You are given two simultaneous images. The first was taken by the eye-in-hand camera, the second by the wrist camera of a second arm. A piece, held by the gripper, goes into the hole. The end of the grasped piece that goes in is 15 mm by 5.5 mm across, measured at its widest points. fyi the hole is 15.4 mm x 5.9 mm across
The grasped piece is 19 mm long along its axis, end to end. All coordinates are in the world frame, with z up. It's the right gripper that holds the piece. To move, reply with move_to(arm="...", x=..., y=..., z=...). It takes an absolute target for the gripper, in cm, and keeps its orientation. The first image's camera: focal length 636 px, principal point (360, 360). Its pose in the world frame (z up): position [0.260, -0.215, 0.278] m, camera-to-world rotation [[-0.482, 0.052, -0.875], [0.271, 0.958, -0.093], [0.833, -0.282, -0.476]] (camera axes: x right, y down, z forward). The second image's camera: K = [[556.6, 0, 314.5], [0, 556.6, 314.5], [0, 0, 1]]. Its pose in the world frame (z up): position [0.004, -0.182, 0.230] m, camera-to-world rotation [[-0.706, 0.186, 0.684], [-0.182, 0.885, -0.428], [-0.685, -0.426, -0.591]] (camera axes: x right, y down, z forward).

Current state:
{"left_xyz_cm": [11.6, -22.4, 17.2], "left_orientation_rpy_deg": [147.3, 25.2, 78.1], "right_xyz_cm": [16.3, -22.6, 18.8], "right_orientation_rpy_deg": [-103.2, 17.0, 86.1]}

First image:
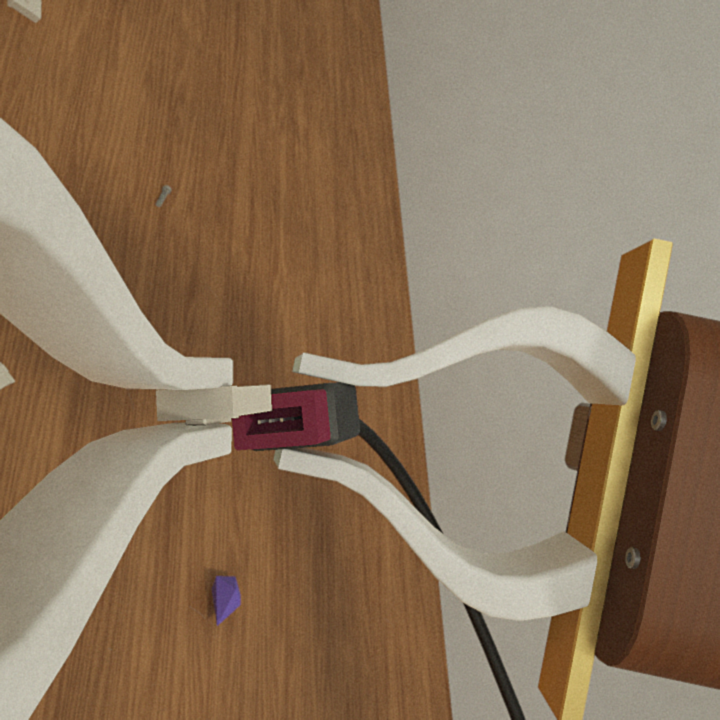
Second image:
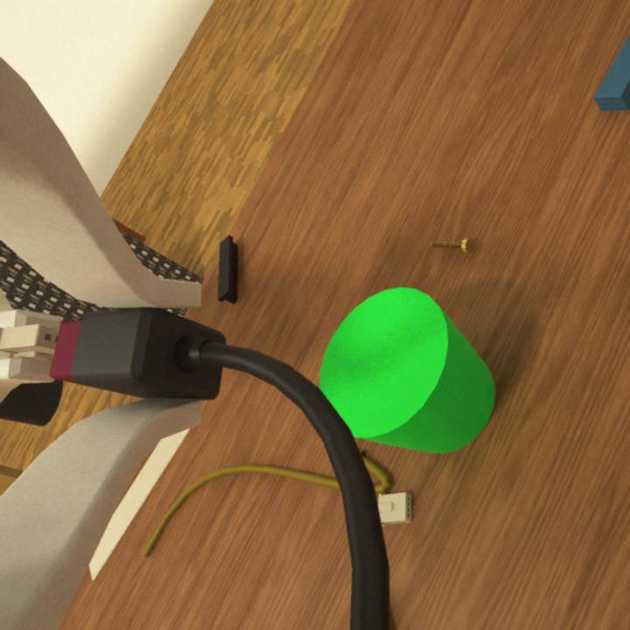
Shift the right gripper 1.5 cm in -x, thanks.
move_to(arm="right", x=14.8, y=-22.6, z=18.8)
